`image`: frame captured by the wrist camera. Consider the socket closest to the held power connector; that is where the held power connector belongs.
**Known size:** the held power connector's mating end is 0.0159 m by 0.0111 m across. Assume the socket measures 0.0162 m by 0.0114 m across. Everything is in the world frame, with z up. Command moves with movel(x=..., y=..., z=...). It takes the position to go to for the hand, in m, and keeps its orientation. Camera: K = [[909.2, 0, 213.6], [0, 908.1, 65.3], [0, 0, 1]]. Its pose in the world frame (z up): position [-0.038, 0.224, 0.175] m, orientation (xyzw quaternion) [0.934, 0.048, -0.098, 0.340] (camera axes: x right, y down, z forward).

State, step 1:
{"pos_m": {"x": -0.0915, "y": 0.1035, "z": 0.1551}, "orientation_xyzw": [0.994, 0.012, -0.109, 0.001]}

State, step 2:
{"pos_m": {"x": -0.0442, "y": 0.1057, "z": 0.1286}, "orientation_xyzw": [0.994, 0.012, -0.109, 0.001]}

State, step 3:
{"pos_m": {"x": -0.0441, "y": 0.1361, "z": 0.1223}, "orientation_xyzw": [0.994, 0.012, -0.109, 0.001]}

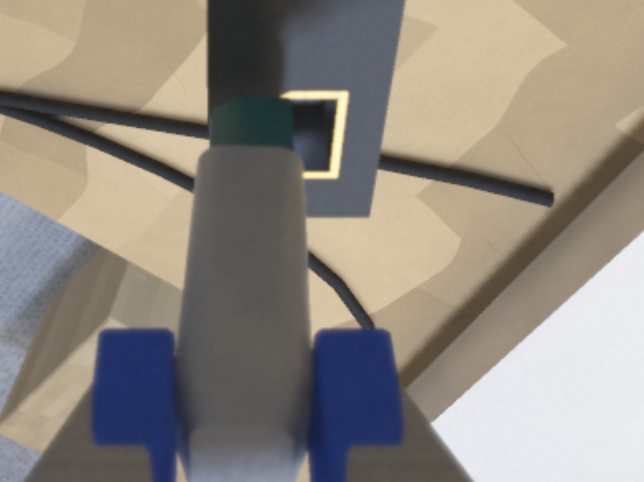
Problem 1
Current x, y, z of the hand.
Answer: {"x": -0.0441, "y": 0.1361, "z": 0.1223}
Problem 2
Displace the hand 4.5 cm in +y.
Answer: movel(x=-0.0441, y=0.1811, z=0.1223)
